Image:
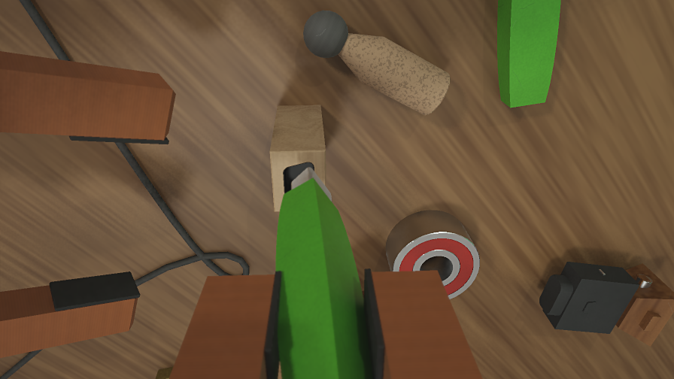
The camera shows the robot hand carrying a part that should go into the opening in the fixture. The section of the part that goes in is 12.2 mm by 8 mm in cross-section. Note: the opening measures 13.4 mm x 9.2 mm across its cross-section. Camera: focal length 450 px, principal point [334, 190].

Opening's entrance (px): [299, 182]
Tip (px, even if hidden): [309, 186]
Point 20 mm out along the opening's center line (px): [298, 215]
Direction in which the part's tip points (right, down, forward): [-0.10, -0.56, 0.82]
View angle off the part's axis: 34°
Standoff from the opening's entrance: 10 mm
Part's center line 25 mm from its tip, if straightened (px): [310, 233]
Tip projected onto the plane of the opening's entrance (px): [309, 171]

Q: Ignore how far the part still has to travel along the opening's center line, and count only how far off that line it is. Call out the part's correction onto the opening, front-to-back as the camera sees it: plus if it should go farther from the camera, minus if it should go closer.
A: +4 mm

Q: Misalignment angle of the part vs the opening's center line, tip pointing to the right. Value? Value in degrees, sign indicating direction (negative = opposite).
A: -3

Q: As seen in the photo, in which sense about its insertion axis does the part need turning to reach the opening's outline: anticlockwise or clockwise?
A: clockwise

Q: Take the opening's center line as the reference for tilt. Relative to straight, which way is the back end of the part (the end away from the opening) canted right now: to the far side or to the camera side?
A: Far side

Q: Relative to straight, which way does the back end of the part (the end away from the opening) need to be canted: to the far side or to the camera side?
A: Camera side
